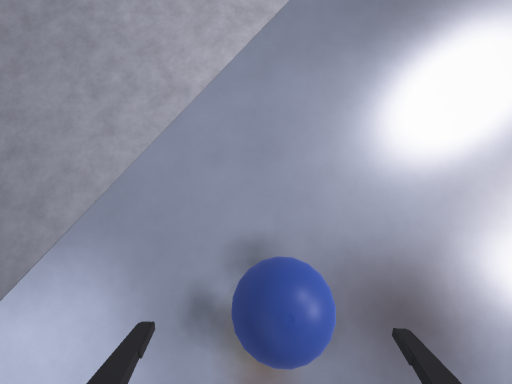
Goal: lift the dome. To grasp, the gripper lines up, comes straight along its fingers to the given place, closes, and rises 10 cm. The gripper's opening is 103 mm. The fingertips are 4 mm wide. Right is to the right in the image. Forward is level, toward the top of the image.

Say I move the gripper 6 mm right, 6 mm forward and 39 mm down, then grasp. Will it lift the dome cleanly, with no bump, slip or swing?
No

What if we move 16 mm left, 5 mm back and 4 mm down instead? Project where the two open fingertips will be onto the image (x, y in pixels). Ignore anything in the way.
[119, 336] and [352, 342]

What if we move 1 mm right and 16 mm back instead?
[153, 366] and [397, 372]

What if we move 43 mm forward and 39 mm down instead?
[183, 233] and [352, 238]

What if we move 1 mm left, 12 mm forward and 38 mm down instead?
[178, 286] and [357, 291]
